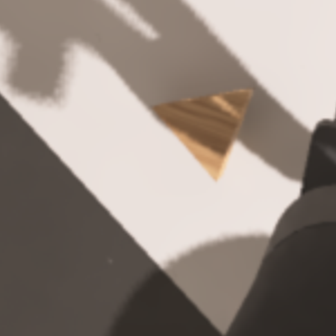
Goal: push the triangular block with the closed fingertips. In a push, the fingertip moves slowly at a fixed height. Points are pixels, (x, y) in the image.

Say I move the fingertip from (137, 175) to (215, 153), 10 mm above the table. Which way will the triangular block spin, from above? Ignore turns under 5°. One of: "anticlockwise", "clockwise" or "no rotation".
anticlockwise
